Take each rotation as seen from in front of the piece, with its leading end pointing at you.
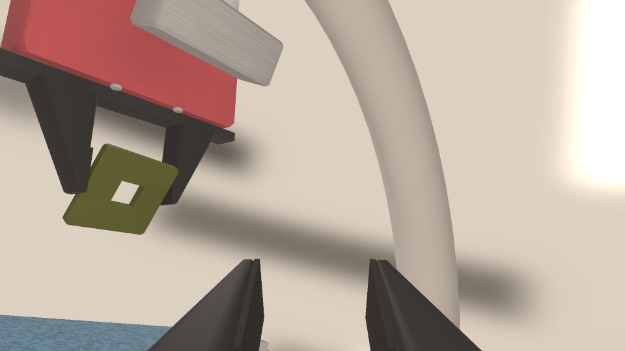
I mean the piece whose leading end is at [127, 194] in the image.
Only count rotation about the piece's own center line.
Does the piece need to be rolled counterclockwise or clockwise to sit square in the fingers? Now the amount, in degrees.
6° counterclockwise
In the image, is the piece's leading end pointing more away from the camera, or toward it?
Toward
